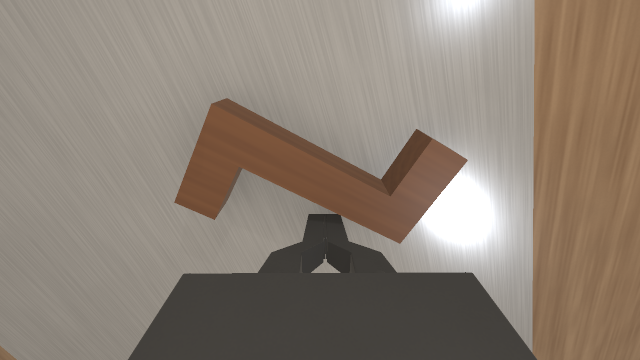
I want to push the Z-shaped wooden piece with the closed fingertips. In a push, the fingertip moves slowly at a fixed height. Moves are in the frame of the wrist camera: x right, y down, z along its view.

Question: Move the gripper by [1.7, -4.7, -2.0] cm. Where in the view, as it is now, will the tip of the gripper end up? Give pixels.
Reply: [363, 128]

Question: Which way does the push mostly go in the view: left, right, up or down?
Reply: up

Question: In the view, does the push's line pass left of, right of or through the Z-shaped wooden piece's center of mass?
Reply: Right of it

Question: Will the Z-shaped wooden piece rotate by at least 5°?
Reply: Yes.

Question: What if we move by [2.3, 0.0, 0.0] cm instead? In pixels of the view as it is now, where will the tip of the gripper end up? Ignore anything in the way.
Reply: [368, 223]

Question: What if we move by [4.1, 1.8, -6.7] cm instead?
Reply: [473, 328]

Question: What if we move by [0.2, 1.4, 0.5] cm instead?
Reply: [327, 247]
